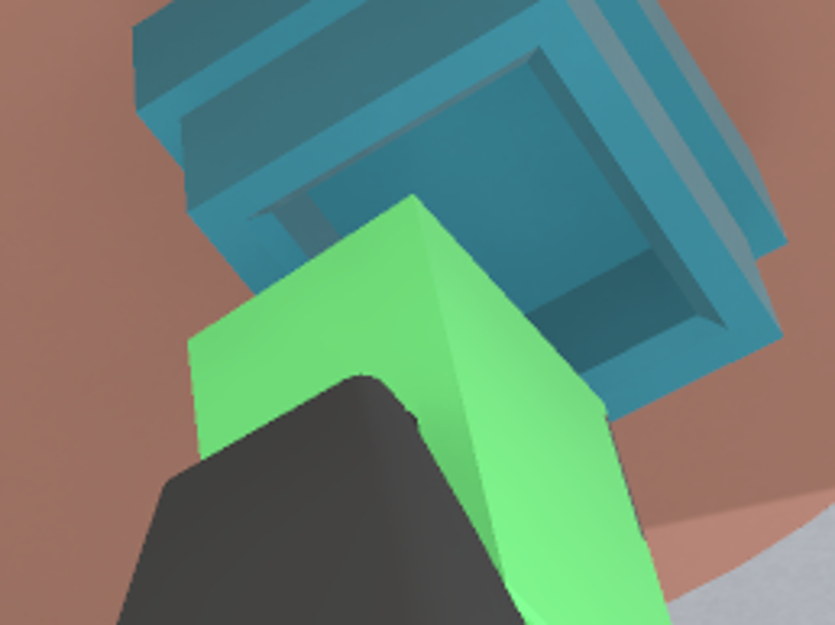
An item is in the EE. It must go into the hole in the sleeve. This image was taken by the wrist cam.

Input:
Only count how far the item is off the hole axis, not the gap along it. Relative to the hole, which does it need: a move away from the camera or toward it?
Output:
toward
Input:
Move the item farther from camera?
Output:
No
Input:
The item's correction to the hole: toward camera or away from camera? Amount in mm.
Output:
Toward camera, 3.4 mm.
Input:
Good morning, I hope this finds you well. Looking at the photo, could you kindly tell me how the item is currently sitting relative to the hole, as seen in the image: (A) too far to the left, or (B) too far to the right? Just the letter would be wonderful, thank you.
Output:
A
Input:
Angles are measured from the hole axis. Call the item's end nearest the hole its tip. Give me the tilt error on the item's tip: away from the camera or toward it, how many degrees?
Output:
Toward the camera, 3°
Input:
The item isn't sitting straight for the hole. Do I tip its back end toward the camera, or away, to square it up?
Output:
Toward
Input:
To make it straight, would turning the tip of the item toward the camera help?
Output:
No
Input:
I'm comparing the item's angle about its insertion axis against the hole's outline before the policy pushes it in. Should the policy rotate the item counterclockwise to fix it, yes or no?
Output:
No.
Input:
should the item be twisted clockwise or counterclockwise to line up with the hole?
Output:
clockwise
